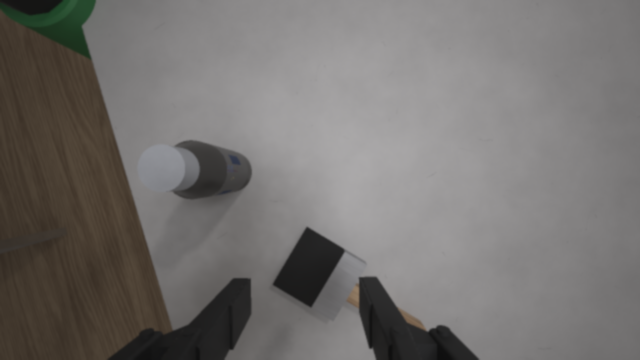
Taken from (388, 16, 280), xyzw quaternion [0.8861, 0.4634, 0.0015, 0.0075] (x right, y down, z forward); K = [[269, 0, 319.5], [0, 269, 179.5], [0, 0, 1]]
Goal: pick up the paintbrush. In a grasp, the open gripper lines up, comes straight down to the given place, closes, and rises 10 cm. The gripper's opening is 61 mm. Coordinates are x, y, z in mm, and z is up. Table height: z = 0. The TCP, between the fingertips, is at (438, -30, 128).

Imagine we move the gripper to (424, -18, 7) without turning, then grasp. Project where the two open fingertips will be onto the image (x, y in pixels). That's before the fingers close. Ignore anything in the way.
(283, 225) and (343, 224)

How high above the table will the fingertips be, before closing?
7 mm

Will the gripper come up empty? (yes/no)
yes
